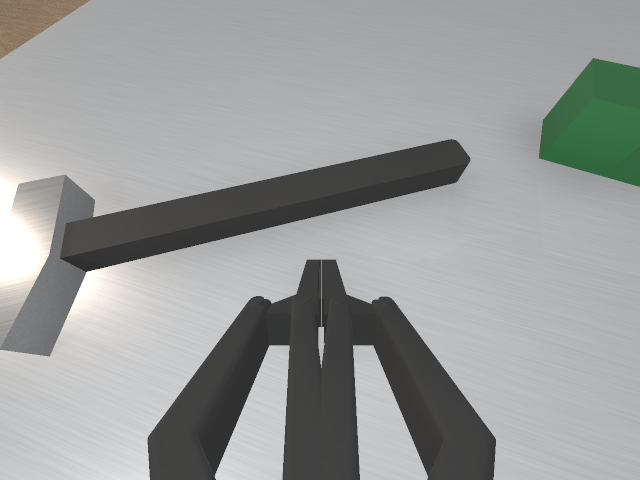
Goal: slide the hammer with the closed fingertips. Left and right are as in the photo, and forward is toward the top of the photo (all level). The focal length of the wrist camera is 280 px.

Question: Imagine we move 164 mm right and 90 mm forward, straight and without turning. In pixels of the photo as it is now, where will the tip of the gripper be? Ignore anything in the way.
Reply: (570, 143)

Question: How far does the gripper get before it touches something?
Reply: About 176 mm
